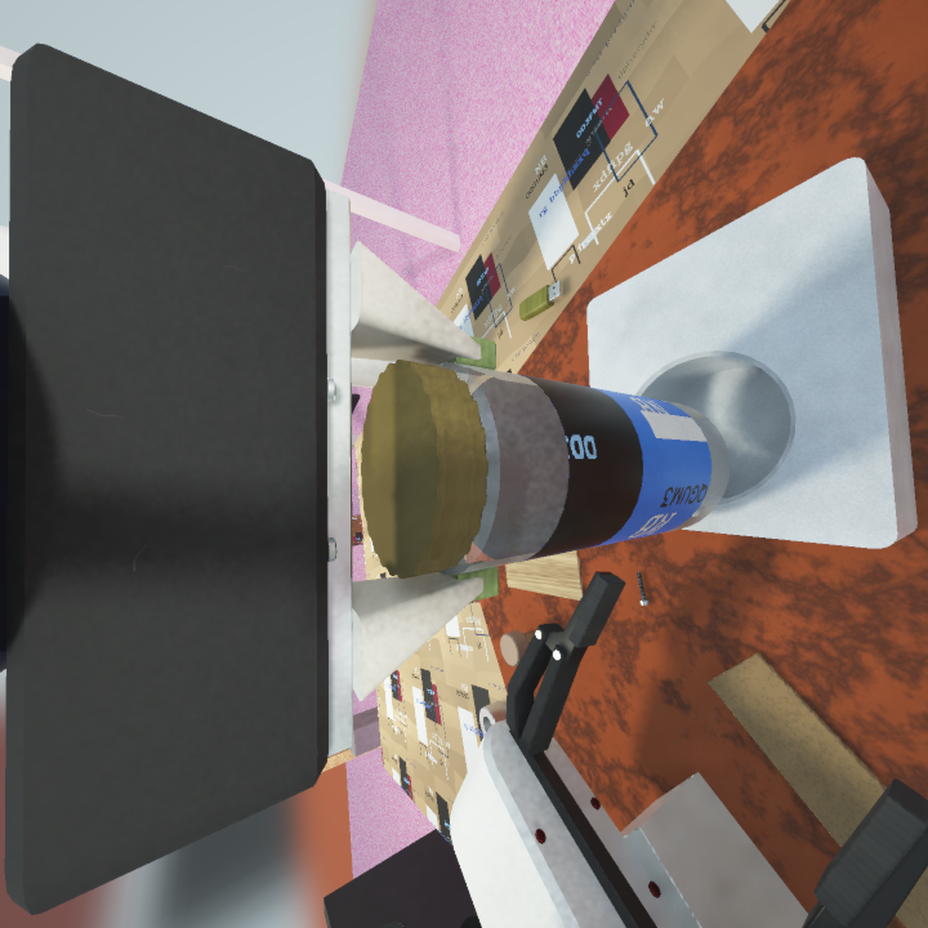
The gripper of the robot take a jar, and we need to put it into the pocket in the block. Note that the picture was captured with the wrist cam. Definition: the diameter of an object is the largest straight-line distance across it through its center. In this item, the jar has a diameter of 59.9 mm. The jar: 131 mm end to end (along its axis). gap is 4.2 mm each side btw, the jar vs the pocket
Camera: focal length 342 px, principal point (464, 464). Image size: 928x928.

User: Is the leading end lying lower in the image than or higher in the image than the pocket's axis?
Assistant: lower
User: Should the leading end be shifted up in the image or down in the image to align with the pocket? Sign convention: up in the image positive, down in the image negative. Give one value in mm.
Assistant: 18.2
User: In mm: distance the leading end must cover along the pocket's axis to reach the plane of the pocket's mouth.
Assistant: 14.9 mm
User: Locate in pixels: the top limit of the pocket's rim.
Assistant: (701, 356)
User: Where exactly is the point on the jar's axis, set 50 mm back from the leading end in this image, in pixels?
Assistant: (587, 467)
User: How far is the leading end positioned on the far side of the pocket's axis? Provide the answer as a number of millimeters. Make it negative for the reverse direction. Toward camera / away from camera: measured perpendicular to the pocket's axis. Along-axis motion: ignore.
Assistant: 7.0
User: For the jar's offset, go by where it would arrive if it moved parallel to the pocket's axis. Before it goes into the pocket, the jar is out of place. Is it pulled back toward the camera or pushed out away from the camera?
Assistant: Pushed out
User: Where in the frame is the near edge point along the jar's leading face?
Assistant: (725, 473)
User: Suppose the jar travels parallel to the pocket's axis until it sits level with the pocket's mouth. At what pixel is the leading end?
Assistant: (673, 466)
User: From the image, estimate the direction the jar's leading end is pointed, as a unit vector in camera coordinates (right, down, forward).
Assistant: [0.85, 0.00, 0.53]
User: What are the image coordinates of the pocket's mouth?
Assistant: (692, 429)
